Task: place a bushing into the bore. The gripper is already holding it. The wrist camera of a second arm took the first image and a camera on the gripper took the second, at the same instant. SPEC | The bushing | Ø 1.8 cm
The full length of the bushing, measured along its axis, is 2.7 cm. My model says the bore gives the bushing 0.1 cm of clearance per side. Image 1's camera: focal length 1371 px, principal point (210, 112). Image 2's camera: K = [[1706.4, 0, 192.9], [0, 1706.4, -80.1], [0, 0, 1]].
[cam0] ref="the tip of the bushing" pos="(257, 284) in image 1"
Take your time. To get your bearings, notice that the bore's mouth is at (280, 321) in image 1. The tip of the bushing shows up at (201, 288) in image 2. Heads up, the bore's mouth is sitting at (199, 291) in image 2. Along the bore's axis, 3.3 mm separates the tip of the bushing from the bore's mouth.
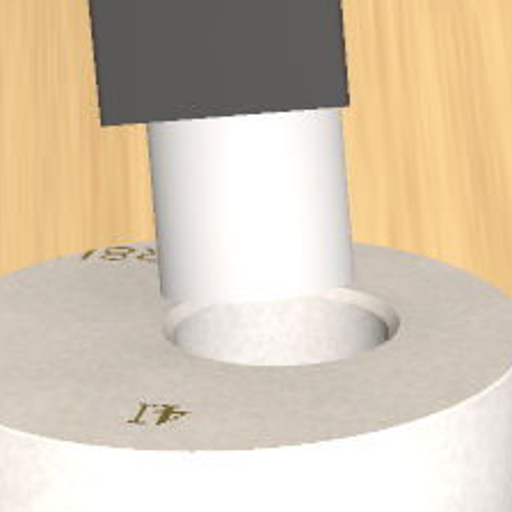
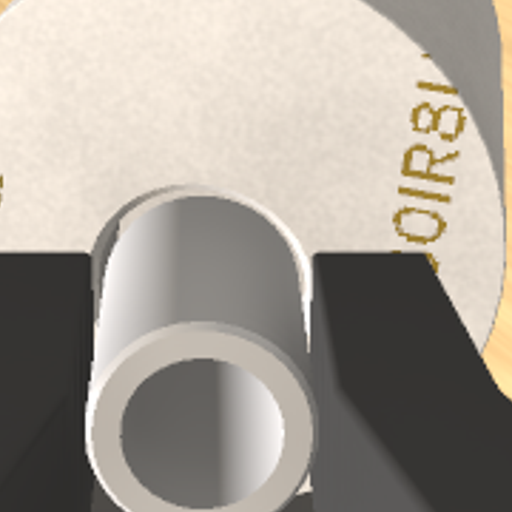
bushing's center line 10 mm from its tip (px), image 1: (248, 177)
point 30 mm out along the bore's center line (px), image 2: (137, 469)
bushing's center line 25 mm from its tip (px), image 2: (201, 419)
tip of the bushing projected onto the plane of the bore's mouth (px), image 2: (207, 272)
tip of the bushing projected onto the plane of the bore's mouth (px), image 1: (258, 318)

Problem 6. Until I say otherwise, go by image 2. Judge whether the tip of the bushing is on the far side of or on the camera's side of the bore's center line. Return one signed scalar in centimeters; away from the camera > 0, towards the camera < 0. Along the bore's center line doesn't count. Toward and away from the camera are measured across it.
-0.22

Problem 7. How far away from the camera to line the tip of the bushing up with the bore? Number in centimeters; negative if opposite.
0.22

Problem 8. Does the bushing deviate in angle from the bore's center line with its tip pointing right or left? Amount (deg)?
left, 8°

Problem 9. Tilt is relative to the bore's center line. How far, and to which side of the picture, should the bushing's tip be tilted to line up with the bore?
8° to the right

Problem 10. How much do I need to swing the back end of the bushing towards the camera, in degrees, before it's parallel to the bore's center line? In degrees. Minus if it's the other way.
-6

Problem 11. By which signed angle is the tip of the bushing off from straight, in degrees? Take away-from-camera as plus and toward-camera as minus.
+6°
